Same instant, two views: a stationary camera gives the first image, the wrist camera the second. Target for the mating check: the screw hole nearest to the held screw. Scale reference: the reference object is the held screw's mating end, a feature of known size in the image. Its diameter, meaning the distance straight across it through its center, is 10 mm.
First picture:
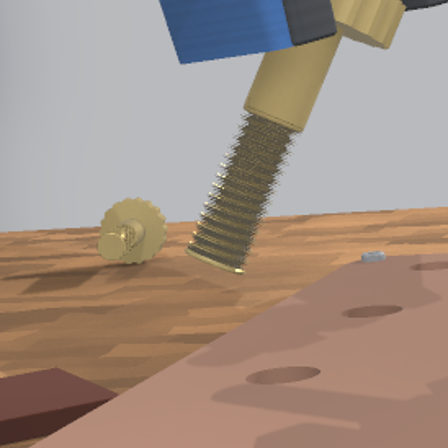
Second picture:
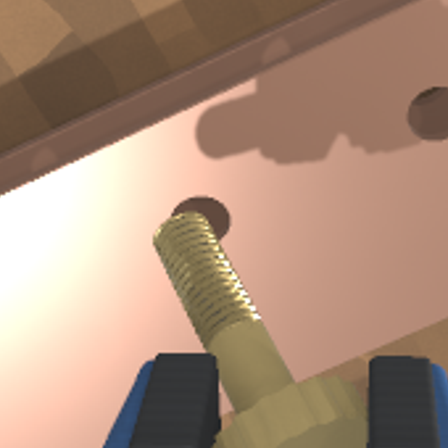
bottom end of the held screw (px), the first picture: (213, 263)
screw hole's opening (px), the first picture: (282, 375)
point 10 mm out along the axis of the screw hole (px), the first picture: (276, 309)
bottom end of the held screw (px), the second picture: (179, 231)
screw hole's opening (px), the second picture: (200, 221)
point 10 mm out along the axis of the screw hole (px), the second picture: (200, 252)
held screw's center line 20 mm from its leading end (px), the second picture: (227, 323)
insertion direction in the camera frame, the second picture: [-0.13, -0.48, 0.87]
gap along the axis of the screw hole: 17 mm
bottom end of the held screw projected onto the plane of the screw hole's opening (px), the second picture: (182, 179)
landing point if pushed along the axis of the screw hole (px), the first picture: (225, 374)

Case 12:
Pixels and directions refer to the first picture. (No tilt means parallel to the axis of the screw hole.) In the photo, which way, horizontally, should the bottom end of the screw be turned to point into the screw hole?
Right

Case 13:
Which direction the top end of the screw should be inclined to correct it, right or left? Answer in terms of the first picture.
It should be inclined to the left.

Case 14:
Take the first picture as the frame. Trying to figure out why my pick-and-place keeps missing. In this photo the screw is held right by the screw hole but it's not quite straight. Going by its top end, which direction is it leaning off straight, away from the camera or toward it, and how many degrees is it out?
Away from the camera, 3°

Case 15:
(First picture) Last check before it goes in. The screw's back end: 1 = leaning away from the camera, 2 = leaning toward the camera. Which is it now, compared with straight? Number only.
1

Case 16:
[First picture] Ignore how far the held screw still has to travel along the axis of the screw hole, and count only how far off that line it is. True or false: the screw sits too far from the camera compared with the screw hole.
True

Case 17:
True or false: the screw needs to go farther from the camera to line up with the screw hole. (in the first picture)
False

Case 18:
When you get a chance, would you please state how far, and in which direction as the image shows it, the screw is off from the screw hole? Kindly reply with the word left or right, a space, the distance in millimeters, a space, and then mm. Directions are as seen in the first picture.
left 9 mm

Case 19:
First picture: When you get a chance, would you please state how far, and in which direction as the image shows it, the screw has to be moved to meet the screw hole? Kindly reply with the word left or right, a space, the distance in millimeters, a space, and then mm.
right 9 mm
